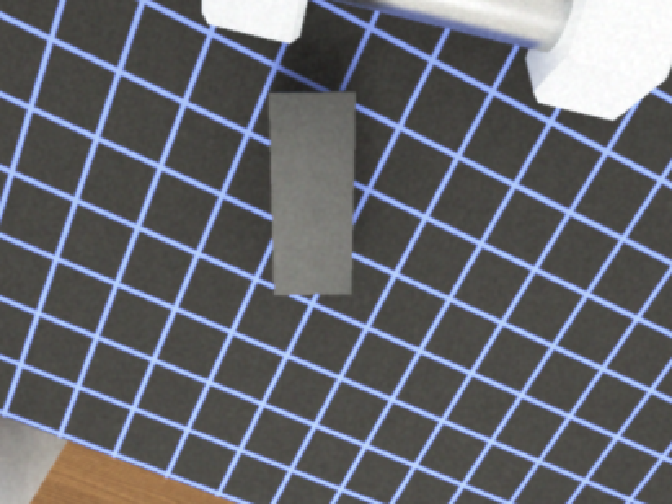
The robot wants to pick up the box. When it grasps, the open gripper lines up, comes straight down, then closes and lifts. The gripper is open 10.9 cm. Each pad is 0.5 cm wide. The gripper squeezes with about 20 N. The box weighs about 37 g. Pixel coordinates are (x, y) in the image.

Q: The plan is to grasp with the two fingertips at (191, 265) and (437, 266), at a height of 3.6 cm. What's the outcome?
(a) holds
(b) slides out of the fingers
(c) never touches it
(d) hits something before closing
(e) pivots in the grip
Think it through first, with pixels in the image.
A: Way in: clear.
The fingers overlap it by 2.3 cm from their tips.
Width at the pads: 3.1 cm
Once gripped, the pads press on it head-on.
Weight: about 37 g
Center of mass: (309, 188), 3.3 cm horizontally from the middle of where it's gripped
The pads can hold that.
Answer: a
